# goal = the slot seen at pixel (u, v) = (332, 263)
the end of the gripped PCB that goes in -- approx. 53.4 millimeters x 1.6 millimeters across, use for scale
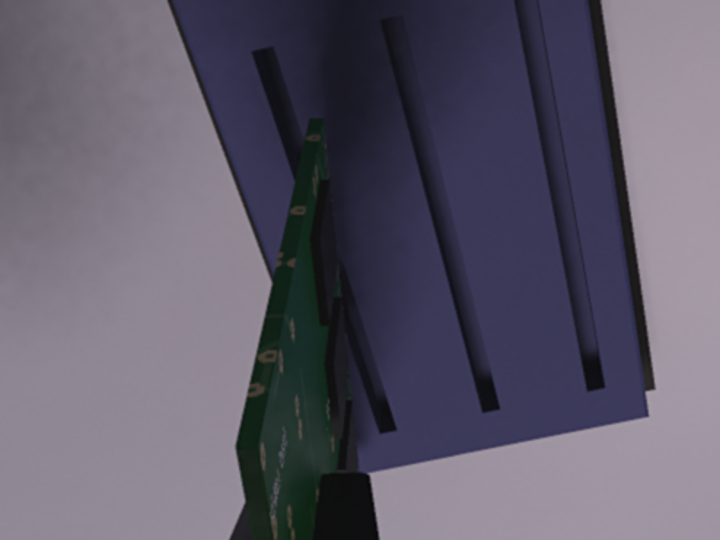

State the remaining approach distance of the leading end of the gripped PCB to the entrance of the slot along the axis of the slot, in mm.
6.9 mm
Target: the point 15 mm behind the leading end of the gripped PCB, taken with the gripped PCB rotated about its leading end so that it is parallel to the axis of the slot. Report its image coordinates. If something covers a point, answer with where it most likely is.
[330, 390]
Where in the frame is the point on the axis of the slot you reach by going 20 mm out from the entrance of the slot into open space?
[321, 340]
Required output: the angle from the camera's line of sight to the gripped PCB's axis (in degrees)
29
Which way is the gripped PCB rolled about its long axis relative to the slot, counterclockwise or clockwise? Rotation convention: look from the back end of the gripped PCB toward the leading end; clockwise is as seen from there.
Clockwise
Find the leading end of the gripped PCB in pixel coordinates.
[338, 327]
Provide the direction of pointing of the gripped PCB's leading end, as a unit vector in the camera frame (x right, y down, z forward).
[-0.04, -0.63, 0.78]
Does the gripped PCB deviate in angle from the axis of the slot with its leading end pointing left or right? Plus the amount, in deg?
0°
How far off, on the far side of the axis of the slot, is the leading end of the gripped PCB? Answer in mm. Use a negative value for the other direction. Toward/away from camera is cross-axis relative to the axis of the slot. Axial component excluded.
+5.4
